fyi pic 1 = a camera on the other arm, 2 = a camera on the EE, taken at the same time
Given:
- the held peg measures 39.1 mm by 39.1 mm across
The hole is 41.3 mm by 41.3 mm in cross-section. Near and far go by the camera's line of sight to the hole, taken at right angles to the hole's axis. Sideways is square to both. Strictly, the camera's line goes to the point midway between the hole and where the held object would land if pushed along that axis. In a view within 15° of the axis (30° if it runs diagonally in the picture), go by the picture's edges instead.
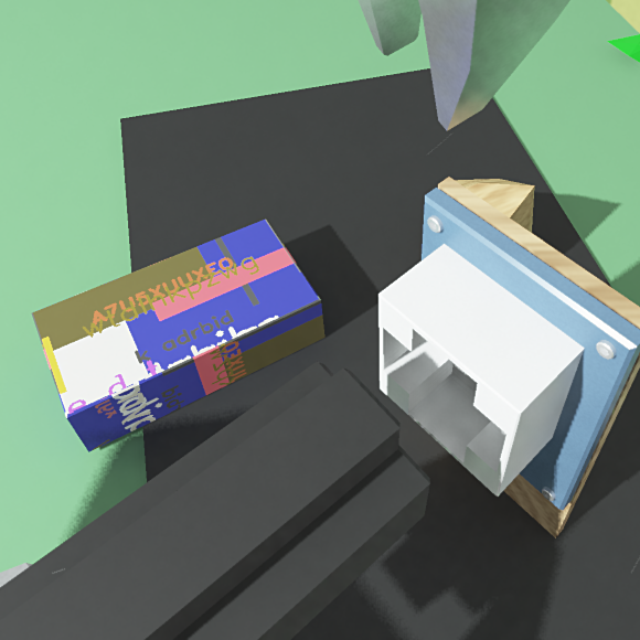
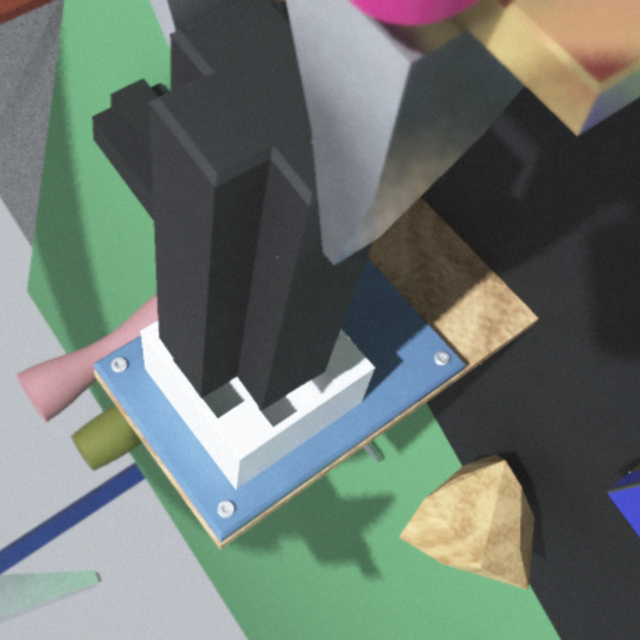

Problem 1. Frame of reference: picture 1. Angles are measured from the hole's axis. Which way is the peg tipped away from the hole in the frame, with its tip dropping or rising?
dropping
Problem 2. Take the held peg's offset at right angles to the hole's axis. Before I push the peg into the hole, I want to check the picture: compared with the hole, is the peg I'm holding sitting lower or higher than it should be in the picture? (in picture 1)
higher
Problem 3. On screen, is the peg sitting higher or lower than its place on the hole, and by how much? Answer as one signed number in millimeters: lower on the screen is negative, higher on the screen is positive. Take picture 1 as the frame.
+4.3 mm
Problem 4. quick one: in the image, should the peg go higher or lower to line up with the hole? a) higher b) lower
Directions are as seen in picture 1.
b
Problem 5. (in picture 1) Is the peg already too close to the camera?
Yes
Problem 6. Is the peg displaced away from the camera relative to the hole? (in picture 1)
No
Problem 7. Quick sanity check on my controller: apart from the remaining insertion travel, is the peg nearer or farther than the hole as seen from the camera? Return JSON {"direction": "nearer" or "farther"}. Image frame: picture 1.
{"direction": "nearer"}
